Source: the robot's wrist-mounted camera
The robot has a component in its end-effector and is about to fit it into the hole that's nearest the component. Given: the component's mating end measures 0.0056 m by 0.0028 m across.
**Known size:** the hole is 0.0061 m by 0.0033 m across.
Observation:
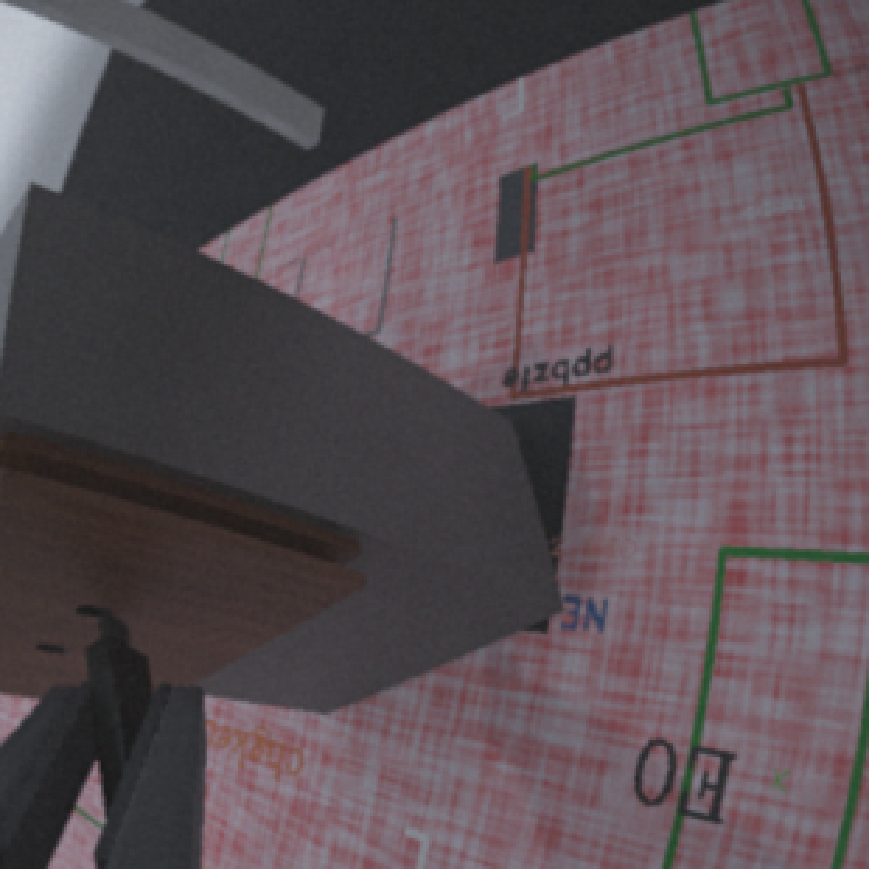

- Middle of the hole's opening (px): (94,612)
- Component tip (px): (113,623)
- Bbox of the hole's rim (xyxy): [74, 605, 113, 618]
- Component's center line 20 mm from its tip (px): (129,744)
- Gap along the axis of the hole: 1.3 mm
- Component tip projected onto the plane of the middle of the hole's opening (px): (113,615)
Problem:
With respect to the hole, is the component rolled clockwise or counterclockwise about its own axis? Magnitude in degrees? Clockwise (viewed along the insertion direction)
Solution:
Unclear from this view: probably between 50° clockwise and 14° clockwise. A closer look or another angle would help.
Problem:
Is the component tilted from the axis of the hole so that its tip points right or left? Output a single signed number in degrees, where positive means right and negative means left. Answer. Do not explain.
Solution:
-6
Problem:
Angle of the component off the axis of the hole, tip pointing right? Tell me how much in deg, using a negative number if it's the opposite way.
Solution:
-6
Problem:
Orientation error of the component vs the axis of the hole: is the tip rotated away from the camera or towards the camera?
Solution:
Away
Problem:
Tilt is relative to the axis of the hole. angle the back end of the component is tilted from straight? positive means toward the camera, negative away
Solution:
+10°
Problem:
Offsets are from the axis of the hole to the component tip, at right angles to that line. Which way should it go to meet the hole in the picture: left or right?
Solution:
Left
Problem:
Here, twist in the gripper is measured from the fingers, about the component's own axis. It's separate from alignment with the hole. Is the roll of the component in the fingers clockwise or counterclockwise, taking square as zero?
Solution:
Counterclockwise
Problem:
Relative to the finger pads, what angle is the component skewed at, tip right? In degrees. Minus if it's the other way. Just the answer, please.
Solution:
-14
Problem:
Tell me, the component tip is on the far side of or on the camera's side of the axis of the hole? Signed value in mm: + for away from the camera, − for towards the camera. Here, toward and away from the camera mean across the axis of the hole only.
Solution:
+1.2
